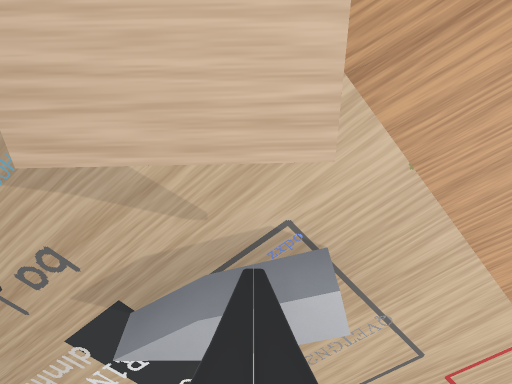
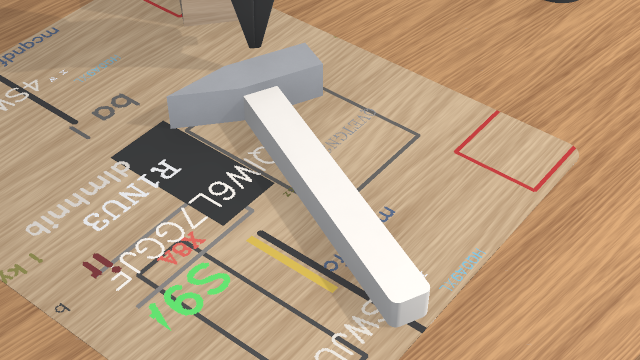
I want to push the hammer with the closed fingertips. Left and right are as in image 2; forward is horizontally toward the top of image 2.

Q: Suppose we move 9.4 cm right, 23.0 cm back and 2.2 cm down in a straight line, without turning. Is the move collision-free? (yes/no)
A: no
